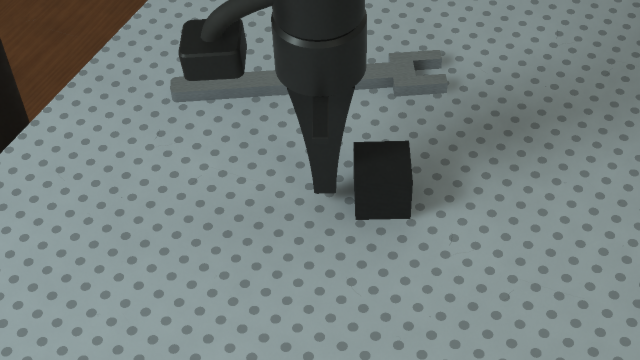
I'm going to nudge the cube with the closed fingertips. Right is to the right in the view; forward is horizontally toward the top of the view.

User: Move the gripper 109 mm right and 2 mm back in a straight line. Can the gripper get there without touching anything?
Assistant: No.
